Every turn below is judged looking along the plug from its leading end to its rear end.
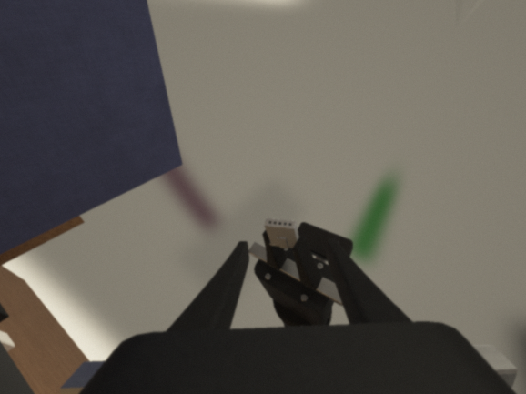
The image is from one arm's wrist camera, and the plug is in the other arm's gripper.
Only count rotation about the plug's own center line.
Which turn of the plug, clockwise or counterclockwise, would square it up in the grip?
clockwise
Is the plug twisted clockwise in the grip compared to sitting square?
no
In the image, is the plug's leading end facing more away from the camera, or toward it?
toward
